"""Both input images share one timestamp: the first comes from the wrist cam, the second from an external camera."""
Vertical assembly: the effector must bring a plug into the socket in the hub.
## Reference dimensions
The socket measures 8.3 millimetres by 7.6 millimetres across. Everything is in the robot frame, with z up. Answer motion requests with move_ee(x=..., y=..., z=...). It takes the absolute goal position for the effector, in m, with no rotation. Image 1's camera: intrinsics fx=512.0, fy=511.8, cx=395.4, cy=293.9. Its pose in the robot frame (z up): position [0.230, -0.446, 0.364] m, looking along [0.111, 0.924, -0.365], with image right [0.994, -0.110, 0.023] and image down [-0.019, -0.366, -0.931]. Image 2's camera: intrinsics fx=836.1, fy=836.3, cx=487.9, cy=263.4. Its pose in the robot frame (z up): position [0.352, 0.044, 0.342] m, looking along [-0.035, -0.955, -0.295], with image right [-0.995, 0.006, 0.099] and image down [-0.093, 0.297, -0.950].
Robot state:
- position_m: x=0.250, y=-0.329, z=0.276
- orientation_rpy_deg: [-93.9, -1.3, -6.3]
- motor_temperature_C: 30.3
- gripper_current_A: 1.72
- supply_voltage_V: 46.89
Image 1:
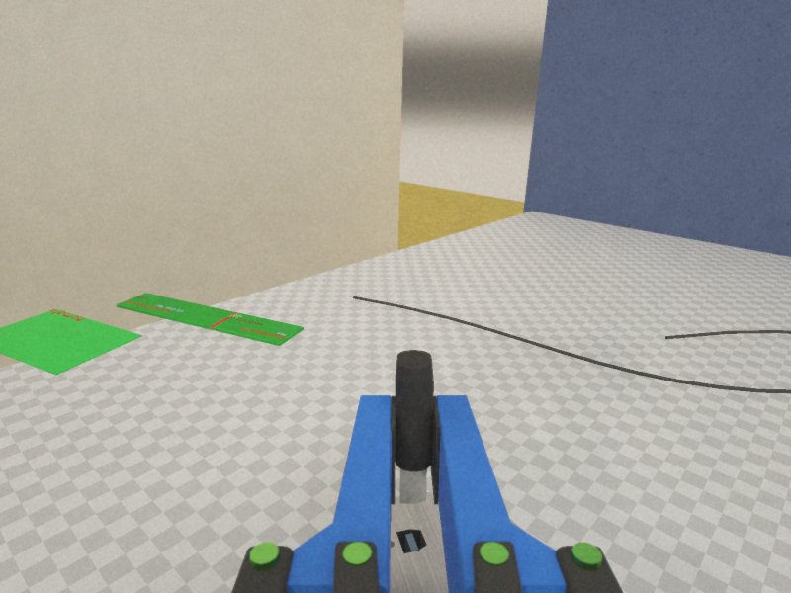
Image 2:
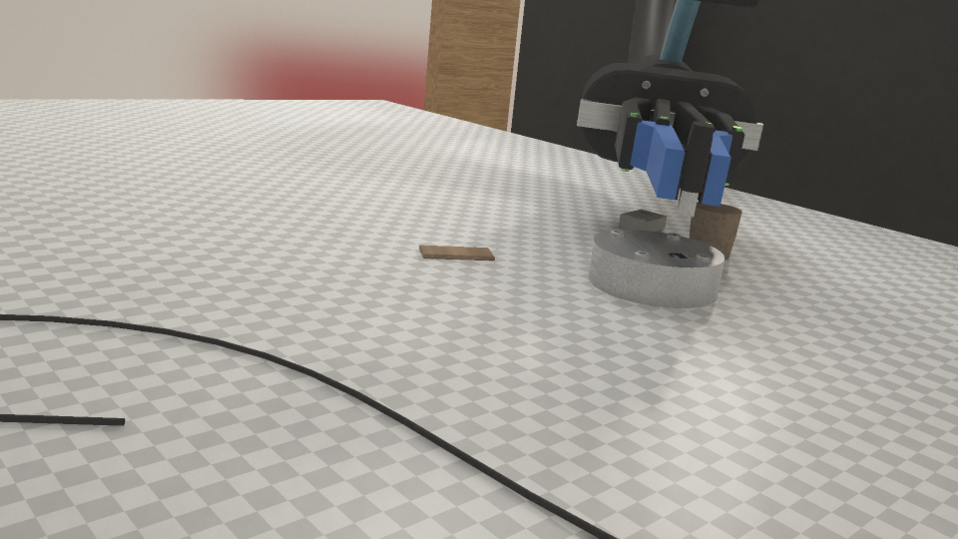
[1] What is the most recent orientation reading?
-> [-93.9, -1.3, -6.3]
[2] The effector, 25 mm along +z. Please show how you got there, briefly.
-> Now at x=0.250, y=-0.329, z=0.276
Move by x=0.000, y=0.000, z=0.025
x: 0.250 + 0.000 = 0.250
y: -0.329 + 0.000 = -0.329
z: 0.276 + 0.025 = 0.301
Answer: move_ee(x=0.250, y=-0.329, z=0.301)
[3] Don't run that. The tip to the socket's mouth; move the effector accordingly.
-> move_ee(x=0.251, y=-0.327, z=0.256)
